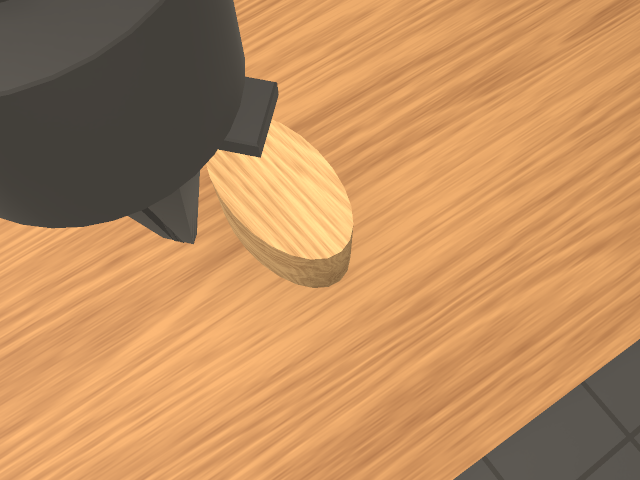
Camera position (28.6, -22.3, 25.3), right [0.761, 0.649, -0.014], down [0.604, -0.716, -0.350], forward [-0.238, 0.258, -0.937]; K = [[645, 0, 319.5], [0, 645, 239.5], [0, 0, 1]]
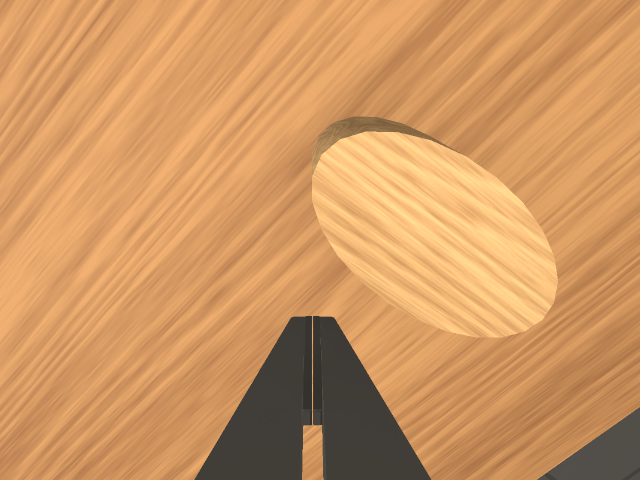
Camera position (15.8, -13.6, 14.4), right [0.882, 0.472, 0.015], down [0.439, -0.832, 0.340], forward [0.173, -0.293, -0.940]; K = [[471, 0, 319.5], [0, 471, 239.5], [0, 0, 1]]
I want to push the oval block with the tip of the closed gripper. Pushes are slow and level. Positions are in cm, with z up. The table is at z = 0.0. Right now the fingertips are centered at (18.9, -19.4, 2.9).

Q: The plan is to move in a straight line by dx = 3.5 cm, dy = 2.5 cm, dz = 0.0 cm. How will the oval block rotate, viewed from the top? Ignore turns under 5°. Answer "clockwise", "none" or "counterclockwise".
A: counterclockwise
